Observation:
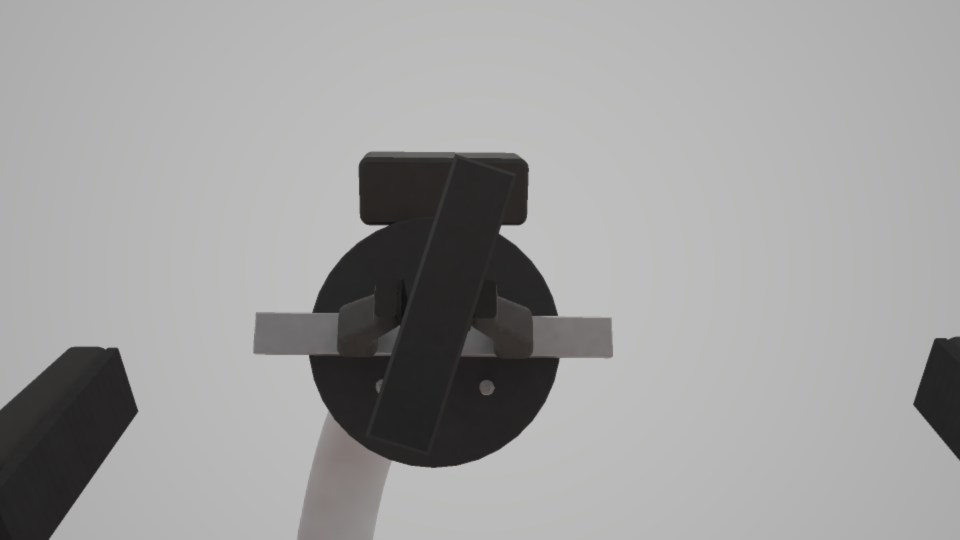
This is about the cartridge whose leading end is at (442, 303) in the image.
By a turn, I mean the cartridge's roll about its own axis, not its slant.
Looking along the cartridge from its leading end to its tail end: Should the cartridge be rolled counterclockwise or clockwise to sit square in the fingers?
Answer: counterclockwise
